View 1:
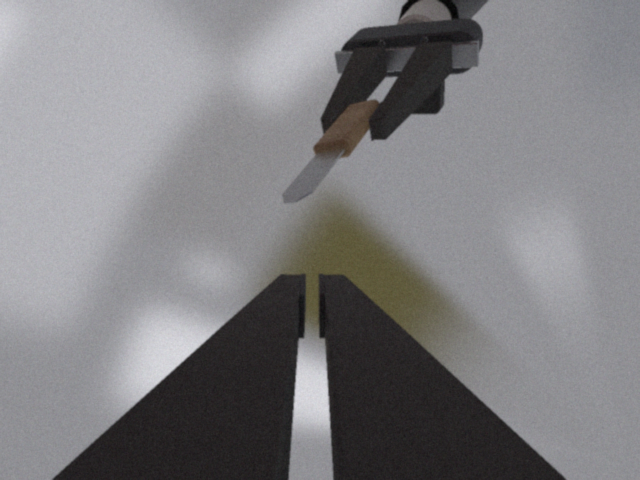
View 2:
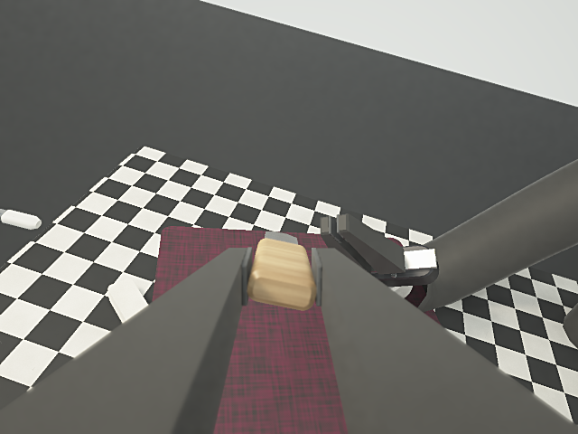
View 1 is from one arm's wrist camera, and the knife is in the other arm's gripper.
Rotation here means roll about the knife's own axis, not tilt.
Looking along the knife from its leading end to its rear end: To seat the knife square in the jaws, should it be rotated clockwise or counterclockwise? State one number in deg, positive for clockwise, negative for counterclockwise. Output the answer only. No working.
11.7
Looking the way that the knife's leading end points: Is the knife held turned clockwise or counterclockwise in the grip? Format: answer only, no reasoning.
clockwise
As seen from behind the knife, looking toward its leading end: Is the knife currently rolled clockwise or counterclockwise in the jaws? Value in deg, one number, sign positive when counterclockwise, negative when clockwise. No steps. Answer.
-11.7
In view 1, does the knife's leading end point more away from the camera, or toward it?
toward
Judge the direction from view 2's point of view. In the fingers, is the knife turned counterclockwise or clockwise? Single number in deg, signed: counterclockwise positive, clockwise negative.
-11.7
